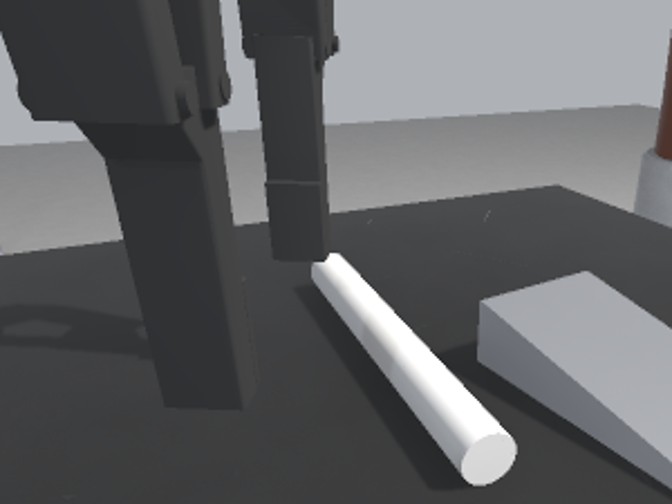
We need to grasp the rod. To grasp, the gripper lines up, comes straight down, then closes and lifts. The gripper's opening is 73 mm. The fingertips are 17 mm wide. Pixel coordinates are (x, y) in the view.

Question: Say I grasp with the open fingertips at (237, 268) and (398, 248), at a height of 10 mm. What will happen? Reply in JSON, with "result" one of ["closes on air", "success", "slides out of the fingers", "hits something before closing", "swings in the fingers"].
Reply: {"result": "closes on air"}
